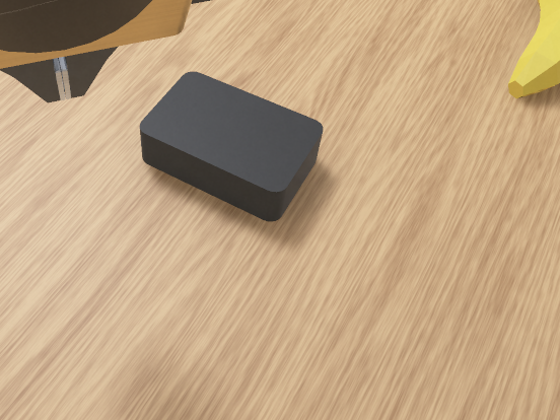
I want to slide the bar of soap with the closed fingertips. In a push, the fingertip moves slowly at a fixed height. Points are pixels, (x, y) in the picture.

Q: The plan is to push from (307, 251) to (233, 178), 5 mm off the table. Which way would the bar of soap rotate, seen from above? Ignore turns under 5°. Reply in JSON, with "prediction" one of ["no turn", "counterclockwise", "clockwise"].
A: {"prediction": "clockwise"}
